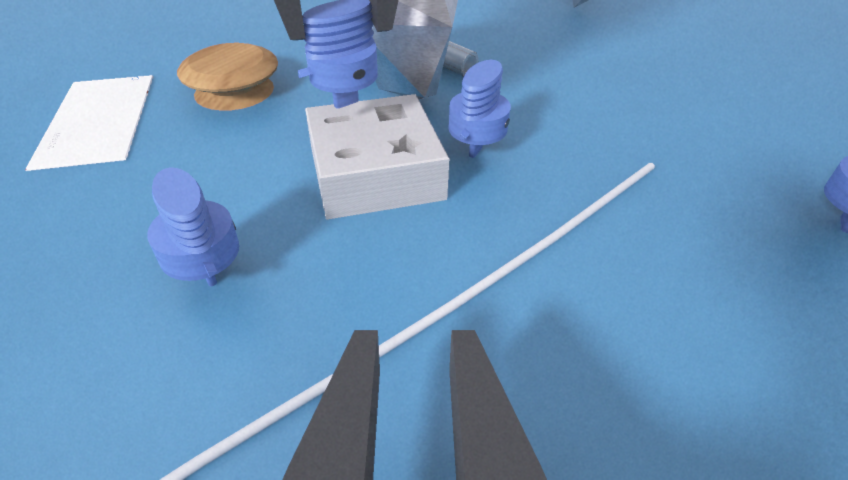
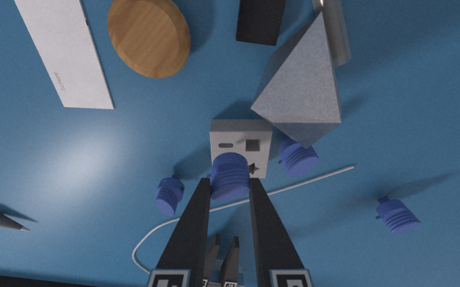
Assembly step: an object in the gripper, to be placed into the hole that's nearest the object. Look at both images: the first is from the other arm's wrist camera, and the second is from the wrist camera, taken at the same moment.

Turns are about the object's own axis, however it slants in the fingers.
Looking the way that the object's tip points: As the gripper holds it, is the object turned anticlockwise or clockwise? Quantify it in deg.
anticlockwise, 20°
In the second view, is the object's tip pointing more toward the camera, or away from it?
away
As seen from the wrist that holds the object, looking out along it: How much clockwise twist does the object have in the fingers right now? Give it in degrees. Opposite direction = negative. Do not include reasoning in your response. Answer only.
-20
